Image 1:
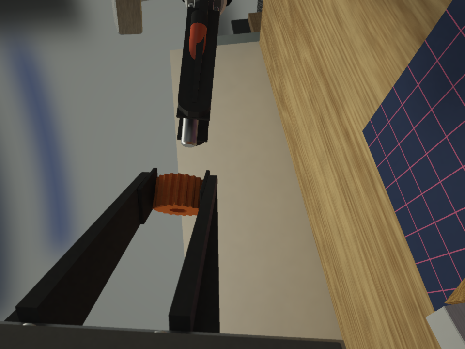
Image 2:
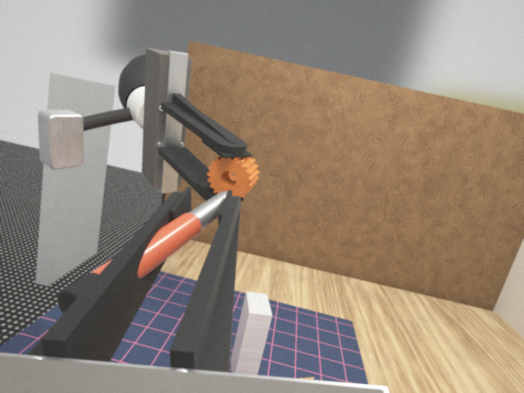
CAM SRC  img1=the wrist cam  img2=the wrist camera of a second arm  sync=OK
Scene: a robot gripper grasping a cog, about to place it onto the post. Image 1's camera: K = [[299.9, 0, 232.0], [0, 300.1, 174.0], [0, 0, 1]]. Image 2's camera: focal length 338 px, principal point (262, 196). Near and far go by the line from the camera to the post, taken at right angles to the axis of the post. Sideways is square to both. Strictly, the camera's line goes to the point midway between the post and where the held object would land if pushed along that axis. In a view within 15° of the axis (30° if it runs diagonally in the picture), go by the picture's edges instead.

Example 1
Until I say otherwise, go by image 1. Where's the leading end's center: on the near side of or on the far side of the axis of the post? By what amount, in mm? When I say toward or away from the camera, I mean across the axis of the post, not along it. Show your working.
Image 1: leading end at (181, 181), post at (188, 145)
Image 2: leading end at (228, 178), post at (226, 199)
Let g be the gap along the axis, d the offset away from image 1's camera, and s the offset to the right in image 1
s ≈ -2.4 mm
In image 1 it looks 22.9 mm out along the axis: 0.96 g + 0.3 d = 22.9
In image 2 it looks -10.4 mm across the axis (down is positive): 0.64 d + 0.77 s = -10.4
Solving: g = 28.0 mm, d = -13.4 mm
Final answer: 13.4 mm to the near side
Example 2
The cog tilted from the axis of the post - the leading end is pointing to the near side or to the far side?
Far side
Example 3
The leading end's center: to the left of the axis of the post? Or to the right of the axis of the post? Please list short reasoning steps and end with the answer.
Leading end at (181, 181), post at (188, 145)
Gap along the axis ≈ 28.1 mm
Pushed straight on, it lands at (185, 139)
Its miss has a component of 3.6 px left
Scale that way ≈ 1.49 px/mm
Offset = 3.6 / 1.49 = 2.4 mm
Final answer: Left
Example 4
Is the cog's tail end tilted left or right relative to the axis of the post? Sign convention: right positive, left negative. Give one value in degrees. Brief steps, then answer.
Leading end at (181, 181)
10 mm back along its center line: (180, 196)
If it were straight, that would be at (180, 196)
The difference has a component of 0.3 px left
At about 1.61 px/mm, that's 0.3 / 1.61 = 0.2 mm
Its tail end leans asin(0.2 / 10) = 1° that way, so its leading end points right
Final answer: -1
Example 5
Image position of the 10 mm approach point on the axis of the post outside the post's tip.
(187, 159)
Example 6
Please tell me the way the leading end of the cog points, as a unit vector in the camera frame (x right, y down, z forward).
[0.05, -0.94, 0.33]
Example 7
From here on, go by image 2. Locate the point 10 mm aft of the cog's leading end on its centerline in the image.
(233, 174)
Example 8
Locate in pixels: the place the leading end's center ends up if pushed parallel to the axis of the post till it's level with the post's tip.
(207, 191)
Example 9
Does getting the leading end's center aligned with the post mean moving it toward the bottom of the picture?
Yes
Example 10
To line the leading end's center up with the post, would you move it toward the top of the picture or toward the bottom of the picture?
Down
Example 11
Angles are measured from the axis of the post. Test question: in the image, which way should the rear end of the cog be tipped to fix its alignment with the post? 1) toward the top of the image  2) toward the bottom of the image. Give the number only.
2
